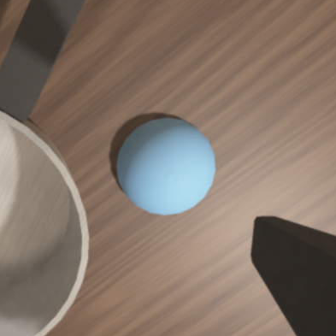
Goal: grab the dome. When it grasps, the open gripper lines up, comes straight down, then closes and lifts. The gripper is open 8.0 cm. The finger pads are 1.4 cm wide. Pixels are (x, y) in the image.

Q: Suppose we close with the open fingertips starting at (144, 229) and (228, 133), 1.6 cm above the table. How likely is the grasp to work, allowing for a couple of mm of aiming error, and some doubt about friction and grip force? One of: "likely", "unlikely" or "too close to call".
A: too close to call
